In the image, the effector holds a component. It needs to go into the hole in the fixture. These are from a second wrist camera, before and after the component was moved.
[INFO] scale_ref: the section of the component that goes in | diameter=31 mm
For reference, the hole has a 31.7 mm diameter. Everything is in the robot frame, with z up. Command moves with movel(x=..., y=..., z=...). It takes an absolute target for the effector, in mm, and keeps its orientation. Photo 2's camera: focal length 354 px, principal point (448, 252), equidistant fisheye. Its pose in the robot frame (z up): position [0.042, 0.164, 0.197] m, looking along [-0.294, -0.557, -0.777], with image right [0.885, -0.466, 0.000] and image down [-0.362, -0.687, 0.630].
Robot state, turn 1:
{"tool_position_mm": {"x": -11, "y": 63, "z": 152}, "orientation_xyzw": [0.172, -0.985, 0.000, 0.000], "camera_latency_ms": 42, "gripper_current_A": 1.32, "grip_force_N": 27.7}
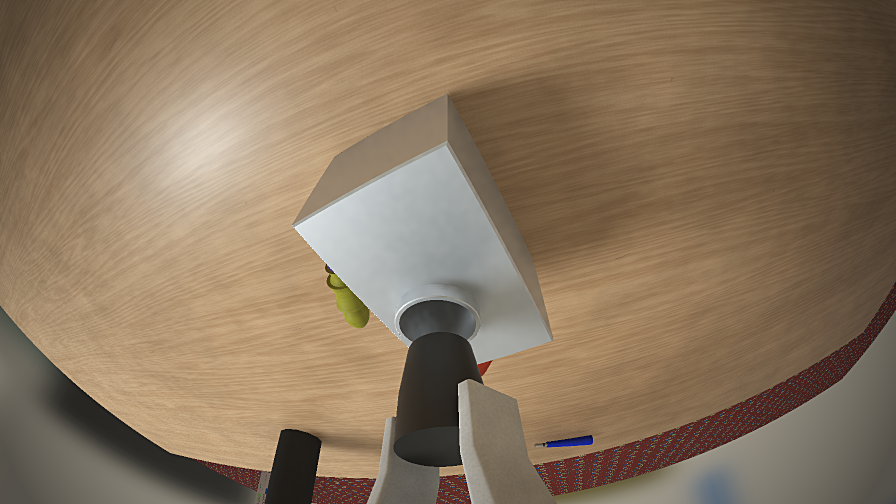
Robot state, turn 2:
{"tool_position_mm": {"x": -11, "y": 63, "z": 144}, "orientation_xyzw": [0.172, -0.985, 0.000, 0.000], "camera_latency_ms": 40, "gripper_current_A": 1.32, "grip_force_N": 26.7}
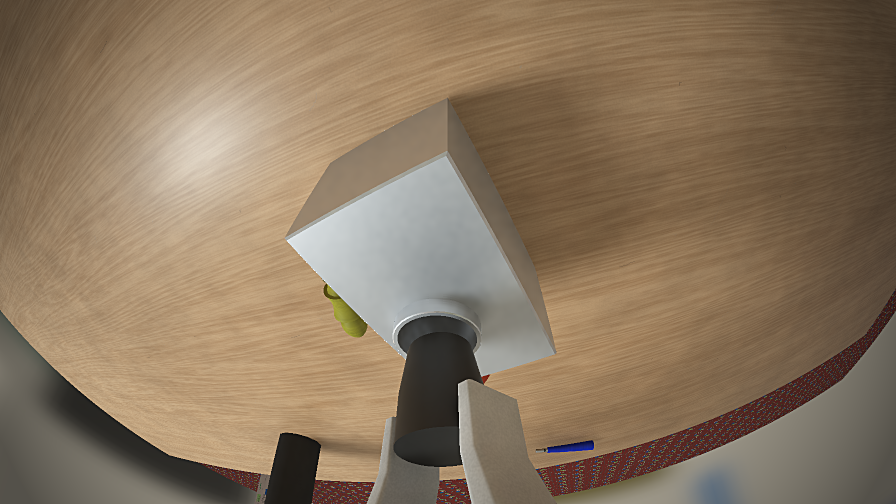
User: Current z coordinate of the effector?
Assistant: 144
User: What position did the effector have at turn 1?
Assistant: {"x": -11, "y": 63, "z": 152}
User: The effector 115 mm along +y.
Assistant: movel(x=-11, y=178, z=144)
